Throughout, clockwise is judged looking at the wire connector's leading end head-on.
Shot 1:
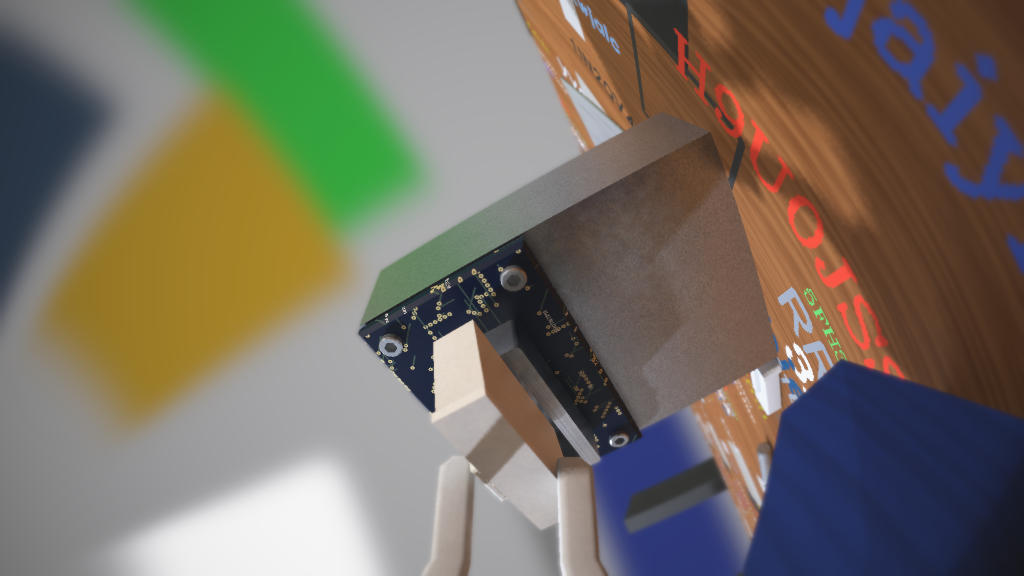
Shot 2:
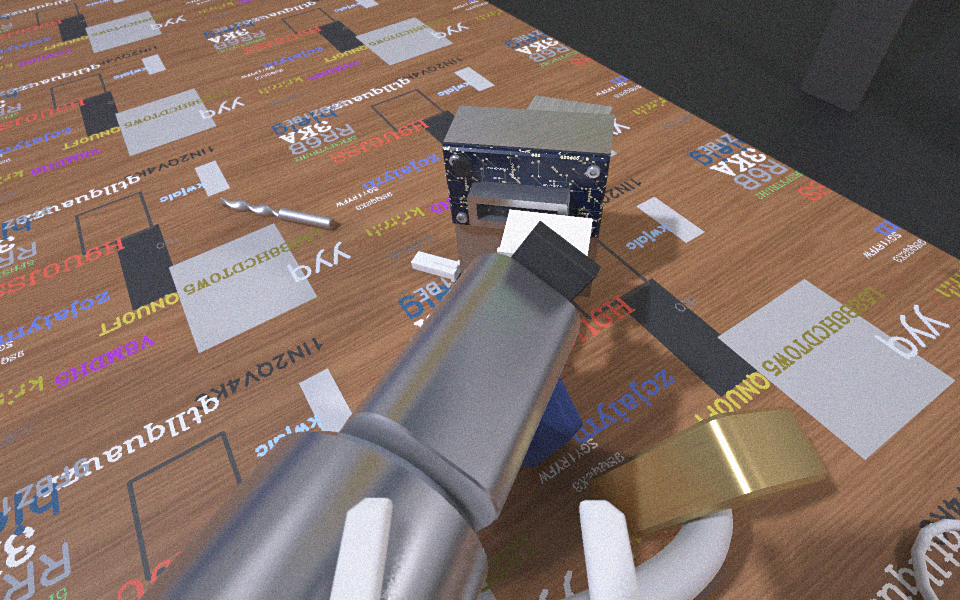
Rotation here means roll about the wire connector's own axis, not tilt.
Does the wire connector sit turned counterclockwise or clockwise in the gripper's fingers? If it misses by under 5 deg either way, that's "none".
Clockwise
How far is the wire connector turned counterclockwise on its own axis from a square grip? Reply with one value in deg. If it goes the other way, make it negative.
-29
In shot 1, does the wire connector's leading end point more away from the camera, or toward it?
Away
